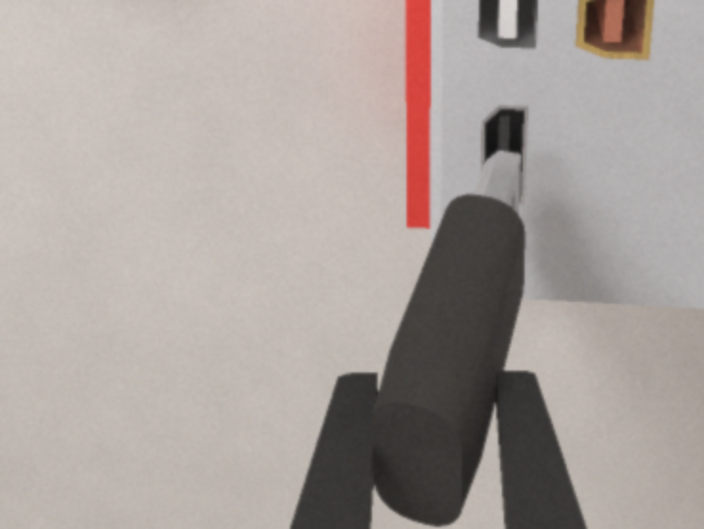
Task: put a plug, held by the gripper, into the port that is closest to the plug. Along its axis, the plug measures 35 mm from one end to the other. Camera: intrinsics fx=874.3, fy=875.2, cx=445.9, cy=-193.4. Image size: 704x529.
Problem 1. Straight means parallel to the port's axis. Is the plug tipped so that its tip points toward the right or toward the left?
Its tip points toward the right.

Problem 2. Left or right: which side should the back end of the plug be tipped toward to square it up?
Right

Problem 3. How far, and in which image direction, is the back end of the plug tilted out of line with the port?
13° to the left
